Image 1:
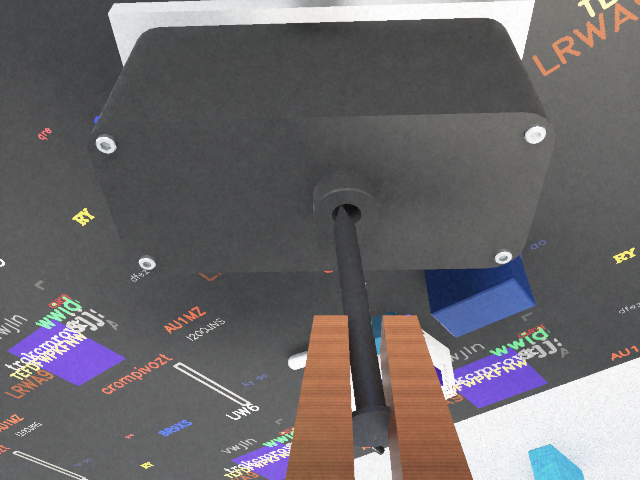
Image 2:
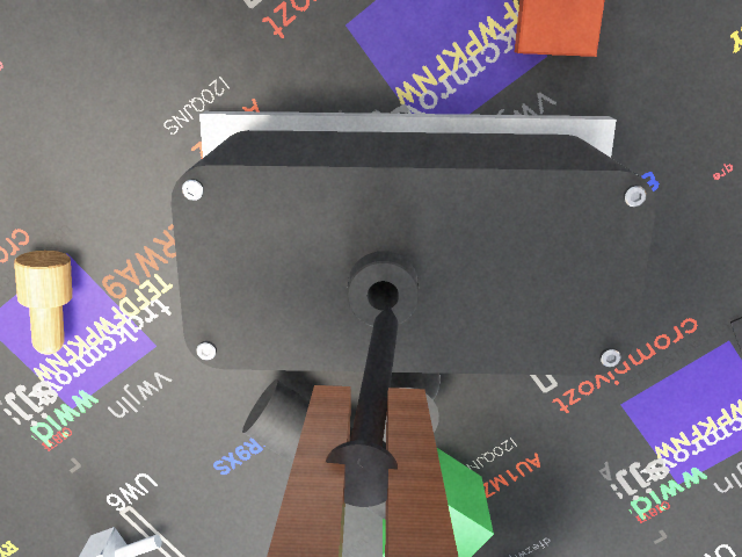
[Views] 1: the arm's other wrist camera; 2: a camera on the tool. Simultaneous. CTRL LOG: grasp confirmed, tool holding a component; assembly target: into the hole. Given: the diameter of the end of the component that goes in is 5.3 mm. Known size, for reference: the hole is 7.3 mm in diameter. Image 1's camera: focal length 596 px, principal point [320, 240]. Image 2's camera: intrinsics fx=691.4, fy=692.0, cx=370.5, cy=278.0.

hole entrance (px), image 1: [346, 215]
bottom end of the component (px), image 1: [341, 206]
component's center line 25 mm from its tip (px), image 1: [352, 282]
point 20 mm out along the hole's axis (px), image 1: [348, 276]
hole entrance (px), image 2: [383, 295]
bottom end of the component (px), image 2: [388, 307]
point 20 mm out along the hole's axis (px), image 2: [383, 334]
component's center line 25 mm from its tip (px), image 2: [379, 362]
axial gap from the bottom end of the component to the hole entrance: 0 mm
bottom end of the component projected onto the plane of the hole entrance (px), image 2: [388, 307]
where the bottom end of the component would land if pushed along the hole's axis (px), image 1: [341, 206]
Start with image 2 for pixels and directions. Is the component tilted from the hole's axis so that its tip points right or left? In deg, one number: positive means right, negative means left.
5
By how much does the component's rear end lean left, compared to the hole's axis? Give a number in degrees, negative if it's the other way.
5
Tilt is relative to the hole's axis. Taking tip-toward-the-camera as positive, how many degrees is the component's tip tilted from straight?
2 degrees
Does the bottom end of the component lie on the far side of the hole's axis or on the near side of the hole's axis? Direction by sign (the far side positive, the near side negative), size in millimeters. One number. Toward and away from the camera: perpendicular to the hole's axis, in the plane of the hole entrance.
3
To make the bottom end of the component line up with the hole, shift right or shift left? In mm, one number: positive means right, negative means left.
-1
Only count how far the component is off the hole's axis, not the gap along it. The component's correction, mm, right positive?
-1 mm
